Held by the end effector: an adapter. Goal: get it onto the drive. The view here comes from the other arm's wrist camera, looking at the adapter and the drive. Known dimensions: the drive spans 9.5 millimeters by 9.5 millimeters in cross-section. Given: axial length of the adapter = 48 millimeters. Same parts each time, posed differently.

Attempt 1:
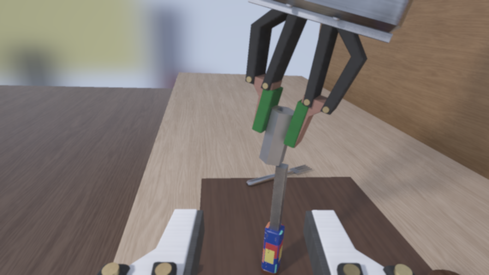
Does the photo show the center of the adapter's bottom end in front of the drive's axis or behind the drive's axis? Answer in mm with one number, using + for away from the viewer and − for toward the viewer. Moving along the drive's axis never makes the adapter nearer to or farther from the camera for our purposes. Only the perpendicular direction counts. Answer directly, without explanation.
3.1
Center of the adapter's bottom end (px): [271, 159]

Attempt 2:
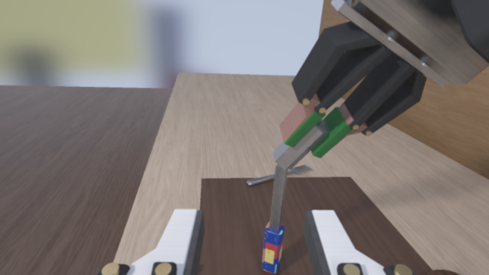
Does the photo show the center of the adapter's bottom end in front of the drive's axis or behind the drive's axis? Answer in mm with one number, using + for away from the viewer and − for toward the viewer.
-1.5
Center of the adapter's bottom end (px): [282, 160]

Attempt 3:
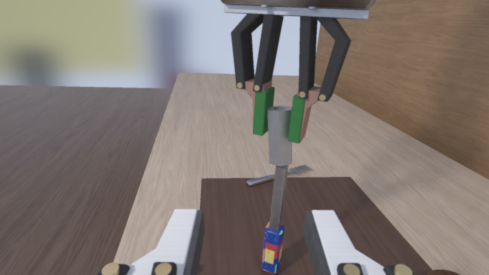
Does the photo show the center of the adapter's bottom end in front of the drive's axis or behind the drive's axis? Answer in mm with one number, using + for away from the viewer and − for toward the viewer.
0.8
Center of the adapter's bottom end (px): [280, 161]

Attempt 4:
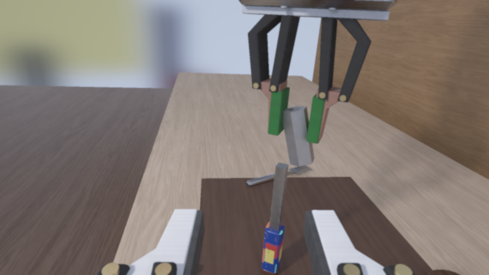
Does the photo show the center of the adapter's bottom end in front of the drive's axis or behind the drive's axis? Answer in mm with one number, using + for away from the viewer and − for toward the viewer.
4.1
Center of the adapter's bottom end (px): [302, 161]

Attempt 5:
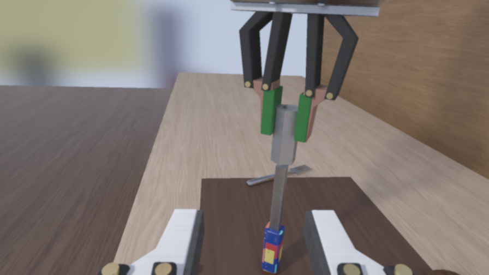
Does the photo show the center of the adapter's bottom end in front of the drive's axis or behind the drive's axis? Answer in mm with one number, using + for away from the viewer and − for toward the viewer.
0.0
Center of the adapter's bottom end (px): [282, 160]

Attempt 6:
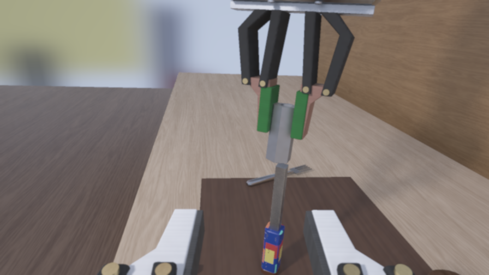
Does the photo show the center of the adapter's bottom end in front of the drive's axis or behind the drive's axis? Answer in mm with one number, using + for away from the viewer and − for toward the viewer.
-1.6
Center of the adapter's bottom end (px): [278, 159]

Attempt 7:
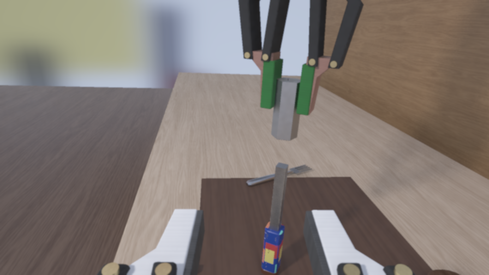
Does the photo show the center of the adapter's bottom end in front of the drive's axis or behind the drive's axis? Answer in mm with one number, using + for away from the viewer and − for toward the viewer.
1.7
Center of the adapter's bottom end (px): [283, 136]

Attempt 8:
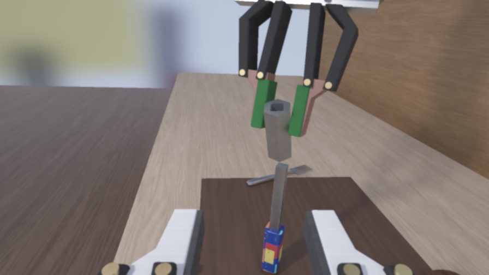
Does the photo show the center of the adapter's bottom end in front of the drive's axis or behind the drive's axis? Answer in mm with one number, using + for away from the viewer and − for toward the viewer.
-4.3
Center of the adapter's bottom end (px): [280, 152]
